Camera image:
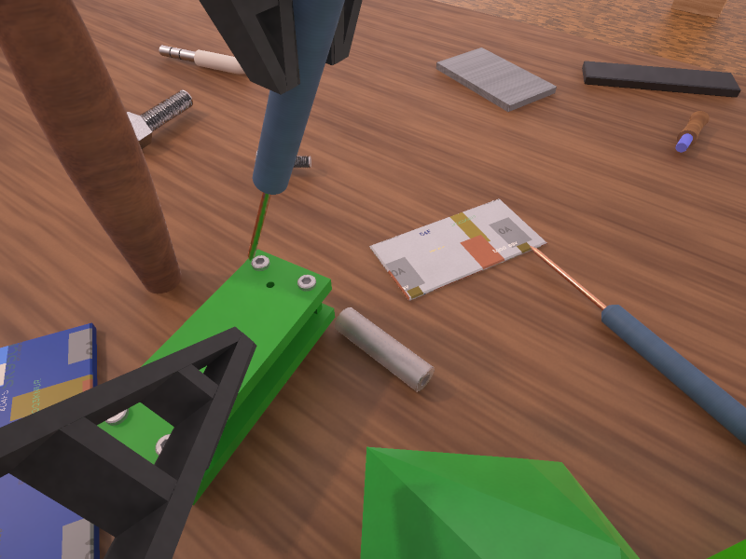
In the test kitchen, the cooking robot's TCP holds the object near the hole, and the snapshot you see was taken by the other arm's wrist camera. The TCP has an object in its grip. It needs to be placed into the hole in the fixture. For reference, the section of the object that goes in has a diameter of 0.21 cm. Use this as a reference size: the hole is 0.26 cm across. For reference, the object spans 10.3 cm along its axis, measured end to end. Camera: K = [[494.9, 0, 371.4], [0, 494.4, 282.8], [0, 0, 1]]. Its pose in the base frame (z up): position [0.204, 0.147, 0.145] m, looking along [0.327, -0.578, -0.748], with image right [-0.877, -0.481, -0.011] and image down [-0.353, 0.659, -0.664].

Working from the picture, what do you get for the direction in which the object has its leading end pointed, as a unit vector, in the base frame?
[0.41, -0.05, -0.91]
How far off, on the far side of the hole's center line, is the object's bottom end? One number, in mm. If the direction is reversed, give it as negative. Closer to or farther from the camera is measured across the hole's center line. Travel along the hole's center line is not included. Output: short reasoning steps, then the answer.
Leading end at (249, 260), hole at (270, 284)
Gap along the axis ≈ 9.6 mm
Pushed straight in, it lands at (255, 281)
Its miss has a component of 7.1 px farther from the camera
Scale that way ≈ 2.28 px/mm
Offset = 7.1 / 2.28 = 3.1 mm
Answer: 3.1
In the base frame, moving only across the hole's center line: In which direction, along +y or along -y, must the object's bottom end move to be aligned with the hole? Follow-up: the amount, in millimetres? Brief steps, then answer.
Move right ≈ 4.1 mm, along [-0.67, -0.74, 0.00]
Move farther from the camera ≈ -3.1 mm, along [0.74, -0.67, 0.00]
y: 4.1 × -0.74 + -3.1 × -0.67 = -1.0 mm
Answer: 1.0 mm -y
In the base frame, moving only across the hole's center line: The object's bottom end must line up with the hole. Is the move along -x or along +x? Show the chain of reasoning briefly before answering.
Move right ≈ 4.1 mm, along [-0.67, -0.74, 0.00]
Move farther from the camera ≈ -3.1 mm, along [0.74, -0.67, 0.00]
x: 4.1 × -0.67 + -3.1 × 0.74 = -5.0 mm
Answer: -x
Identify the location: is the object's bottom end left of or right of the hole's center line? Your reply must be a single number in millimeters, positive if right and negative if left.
-4.1
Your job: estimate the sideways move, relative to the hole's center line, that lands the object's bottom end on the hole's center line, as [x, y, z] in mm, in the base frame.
[-5.1, -0.9, 0.0]
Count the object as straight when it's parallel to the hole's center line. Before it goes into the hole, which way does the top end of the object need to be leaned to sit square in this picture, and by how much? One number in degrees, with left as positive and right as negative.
14°
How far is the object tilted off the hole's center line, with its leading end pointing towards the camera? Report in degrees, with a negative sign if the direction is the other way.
-20
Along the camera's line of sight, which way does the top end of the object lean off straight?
Toward the camera
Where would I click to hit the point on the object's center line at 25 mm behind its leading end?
(261, 216)
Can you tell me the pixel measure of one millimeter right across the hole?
3.2
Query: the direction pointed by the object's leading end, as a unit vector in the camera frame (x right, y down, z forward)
[-0.33, 0.43, 0.84]
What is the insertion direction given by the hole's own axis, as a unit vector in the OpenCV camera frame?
[0.01, 0.66, 0.75]
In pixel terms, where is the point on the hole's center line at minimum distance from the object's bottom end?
(265, 263)
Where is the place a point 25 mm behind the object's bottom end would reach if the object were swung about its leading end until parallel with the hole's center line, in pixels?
(231, 195)
